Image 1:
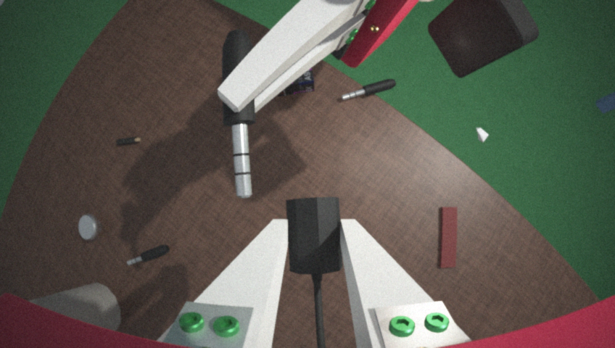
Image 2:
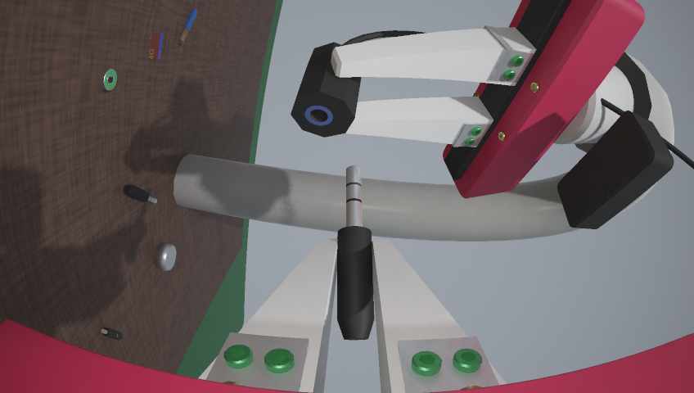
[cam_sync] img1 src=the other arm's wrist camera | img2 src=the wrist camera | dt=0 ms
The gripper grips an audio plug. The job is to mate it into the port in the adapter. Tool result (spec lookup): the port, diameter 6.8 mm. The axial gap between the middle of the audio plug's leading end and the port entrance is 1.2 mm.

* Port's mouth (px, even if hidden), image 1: [312, 199]
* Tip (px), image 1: [244, 197]
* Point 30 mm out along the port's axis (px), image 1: [309, 134]
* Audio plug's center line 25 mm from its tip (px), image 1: [240, 135]
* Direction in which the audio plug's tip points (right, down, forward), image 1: [0.08, 1.00, 0.03]
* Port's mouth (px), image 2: [318, 115]
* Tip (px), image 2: [353, 167]
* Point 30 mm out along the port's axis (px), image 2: [302, 184]
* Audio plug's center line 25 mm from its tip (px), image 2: [354, 221]
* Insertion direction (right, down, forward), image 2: [0.11, -0.87, 0.48]
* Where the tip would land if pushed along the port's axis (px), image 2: [353, 165]
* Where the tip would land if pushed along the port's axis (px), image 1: [244, 200]

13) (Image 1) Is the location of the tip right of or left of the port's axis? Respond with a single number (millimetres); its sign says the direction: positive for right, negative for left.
-29

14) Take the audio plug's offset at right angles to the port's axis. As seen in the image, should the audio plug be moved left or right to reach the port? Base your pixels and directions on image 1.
Right

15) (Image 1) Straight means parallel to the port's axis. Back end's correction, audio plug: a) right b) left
a

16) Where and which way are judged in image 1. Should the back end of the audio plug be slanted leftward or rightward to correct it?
It should be slanted rightward.

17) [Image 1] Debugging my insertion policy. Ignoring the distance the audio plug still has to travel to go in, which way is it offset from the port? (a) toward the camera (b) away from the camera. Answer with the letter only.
a

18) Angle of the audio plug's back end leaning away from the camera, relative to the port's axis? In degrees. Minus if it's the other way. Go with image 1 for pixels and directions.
-7

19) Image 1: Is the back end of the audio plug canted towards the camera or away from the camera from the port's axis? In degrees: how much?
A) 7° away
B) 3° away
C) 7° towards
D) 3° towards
C

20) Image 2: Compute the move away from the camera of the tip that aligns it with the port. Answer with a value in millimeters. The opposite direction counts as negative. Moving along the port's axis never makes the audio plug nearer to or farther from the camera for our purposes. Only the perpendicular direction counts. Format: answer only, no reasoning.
-27

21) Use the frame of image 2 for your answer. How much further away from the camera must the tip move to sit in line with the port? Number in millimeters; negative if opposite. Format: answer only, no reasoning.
-27
